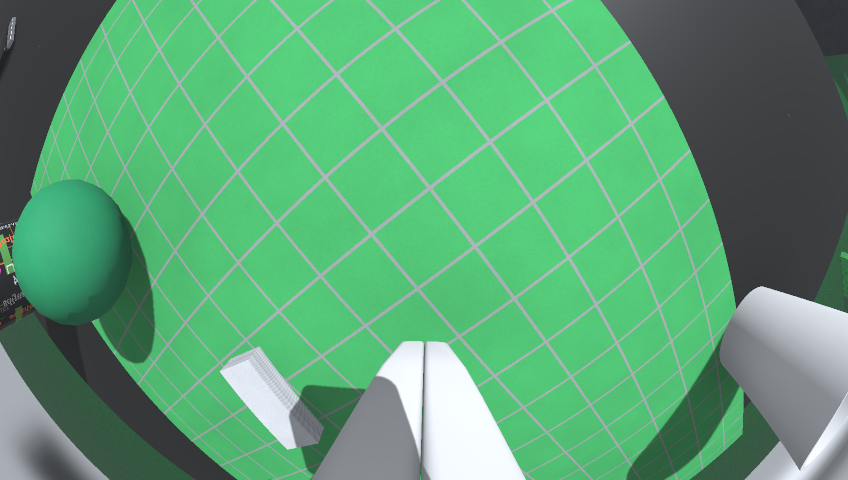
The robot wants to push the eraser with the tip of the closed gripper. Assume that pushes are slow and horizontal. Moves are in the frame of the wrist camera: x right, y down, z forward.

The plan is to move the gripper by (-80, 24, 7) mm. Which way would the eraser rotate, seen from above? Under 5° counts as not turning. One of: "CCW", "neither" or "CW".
CCW

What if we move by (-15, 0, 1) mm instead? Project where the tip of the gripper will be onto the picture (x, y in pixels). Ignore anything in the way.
(383, 345)

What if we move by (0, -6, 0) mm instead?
(424, 330)

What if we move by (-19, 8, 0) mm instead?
(372, 366)
